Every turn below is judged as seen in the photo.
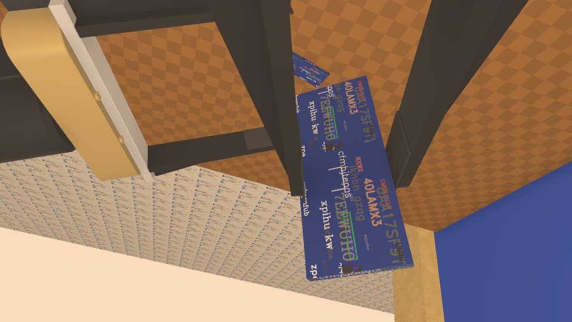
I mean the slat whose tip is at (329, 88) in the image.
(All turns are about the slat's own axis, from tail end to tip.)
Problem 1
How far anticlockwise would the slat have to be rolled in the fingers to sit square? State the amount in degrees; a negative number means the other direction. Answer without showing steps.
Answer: -15
